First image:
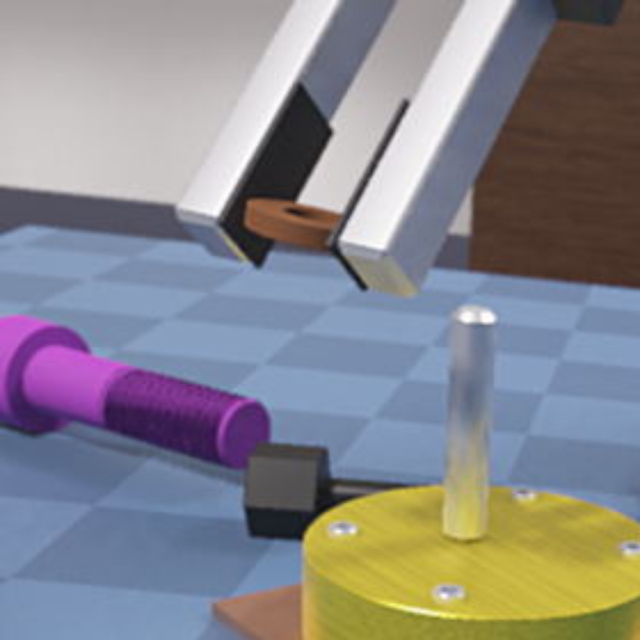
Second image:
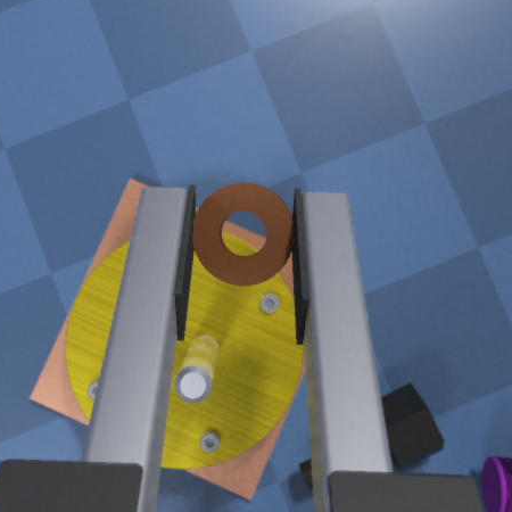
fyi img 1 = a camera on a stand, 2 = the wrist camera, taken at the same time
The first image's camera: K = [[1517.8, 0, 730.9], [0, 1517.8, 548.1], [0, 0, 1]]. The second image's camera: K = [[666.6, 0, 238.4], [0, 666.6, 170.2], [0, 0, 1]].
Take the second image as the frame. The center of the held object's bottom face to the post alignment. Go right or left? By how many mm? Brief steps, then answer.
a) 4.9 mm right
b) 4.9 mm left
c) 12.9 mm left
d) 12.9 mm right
Leading end at [244, 232], post at [192, 385]
Gap along the axis ≈ 17.2 mm
Pushed straight on, it lands at [244, 232]
Its miss has a component of 51.2 px right
Scale that way ≈ 3.98 px/mm
Offset = 51.2 / 3.98 = 12.9 mm
Answer: c
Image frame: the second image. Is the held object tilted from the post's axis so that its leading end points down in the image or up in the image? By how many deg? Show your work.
Leading end at [244, 232]
10 mm back along its center line: [239, 237]
If it were straight, that would be at [244, 233]
The difference has a component of 4.5 px down in the image
At about 4.72 px/mm, that's 4.5 / 4.72 = 1.0 mm
Its back end leans asin(1.0 / 10) = 6° that way, so its leading end points up in the image
Answer: Up, 6°
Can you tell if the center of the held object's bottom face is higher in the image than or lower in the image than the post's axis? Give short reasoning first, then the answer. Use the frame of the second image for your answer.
Leading end at [244, 232], post at [192, 385]
Gap along the axis ≈ 17.2 mm
Pushed straight on, it lands at [244, 232]
Its miss has a component of 153.4 px up in the image
Scale that way ≈ 4.04 px/mm
Offset = 153.4 / 4.04 = 38.0 mm
Answer: Higher
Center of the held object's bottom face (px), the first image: [309, 237]
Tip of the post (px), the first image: [474, 310]
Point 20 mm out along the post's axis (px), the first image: [479, 212]
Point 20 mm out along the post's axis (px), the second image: [186, 407]
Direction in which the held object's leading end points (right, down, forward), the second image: [0.12, -0.01, 0.99]
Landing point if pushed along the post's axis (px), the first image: [308, 329]
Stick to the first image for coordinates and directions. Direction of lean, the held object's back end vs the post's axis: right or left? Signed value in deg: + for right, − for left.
8
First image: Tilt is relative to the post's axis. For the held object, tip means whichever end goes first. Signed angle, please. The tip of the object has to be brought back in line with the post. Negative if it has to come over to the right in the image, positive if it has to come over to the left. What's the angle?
-8°
